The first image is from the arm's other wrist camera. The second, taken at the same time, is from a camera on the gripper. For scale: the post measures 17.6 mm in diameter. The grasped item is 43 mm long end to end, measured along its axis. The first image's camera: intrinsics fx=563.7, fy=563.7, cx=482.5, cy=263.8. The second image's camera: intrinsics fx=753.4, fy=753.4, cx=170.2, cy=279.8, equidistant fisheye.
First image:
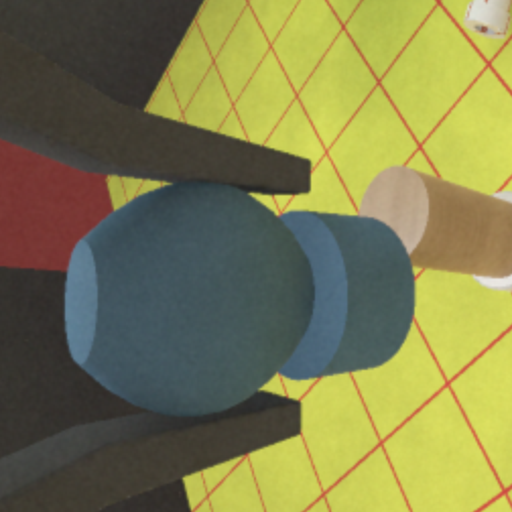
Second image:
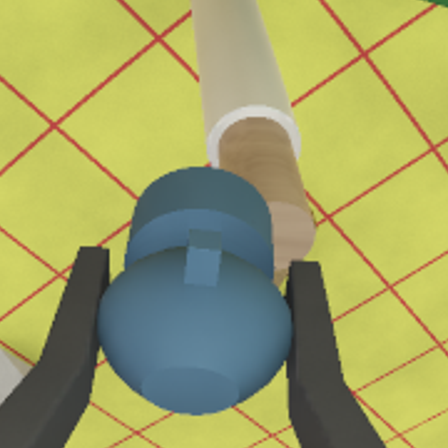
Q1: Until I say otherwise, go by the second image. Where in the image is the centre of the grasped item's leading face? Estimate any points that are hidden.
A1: [201, 225]
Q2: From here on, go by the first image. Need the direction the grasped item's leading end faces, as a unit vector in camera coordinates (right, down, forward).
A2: [0.62, 0.01, 0.79]
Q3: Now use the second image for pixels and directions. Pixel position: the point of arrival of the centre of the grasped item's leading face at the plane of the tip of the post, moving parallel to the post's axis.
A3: [201, 221]
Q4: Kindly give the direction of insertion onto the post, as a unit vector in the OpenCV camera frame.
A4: [-0.02, -0.66, 0.75]
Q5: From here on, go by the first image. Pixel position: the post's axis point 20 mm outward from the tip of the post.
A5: [295, 191]
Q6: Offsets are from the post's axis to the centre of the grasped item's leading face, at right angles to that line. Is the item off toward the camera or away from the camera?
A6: away from the camera
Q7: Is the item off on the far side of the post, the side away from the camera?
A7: Yes
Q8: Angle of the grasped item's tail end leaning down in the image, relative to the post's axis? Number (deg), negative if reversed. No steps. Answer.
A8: 5
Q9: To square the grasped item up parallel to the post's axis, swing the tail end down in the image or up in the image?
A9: Up
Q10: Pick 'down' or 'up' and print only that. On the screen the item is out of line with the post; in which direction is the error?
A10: down
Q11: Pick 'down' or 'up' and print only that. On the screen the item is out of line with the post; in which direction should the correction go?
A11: up
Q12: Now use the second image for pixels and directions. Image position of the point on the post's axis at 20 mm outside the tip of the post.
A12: [285, 306]
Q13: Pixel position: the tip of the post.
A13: [272, 237]
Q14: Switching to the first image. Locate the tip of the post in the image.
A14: [391, 214]
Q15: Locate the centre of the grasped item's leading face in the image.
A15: [362, 292]
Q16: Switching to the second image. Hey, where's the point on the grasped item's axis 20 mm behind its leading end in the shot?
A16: [197, 293]
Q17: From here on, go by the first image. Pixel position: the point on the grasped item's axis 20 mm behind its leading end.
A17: [258, 296]
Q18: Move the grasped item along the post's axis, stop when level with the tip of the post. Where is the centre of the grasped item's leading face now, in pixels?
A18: [368, 292]
